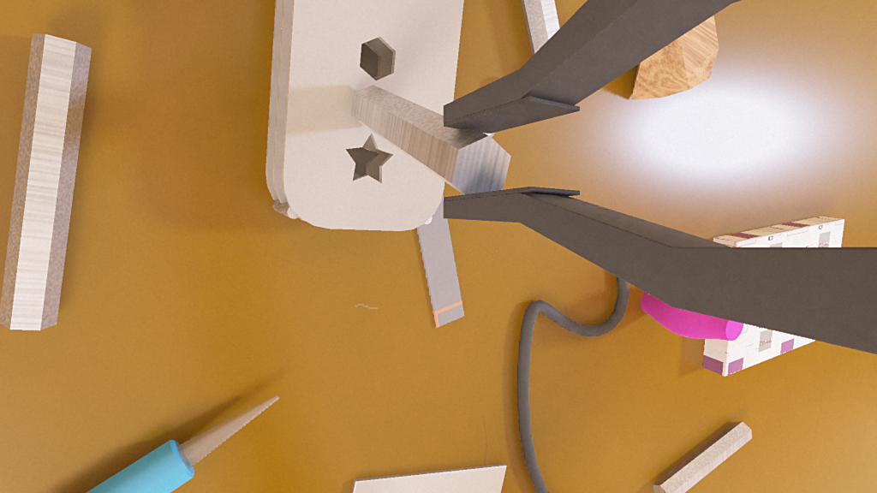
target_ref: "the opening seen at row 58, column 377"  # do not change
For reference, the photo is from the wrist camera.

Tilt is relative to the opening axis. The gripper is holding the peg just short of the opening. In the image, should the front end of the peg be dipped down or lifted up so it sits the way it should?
down
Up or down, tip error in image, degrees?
Up 9°
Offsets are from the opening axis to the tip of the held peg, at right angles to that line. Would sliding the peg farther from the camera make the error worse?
No
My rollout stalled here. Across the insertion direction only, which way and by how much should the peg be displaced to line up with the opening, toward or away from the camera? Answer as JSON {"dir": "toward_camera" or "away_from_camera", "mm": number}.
{"dir": "away_from_camera", "mm": 8.6}
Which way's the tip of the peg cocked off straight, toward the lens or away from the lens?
Away
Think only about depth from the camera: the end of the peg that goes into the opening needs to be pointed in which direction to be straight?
Toward the camera
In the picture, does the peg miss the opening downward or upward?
It misses downward in the picture.
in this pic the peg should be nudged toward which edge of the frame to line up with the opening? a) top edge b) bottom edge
a
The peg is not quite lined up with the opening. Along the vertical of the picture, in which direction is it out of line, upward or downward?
Downward
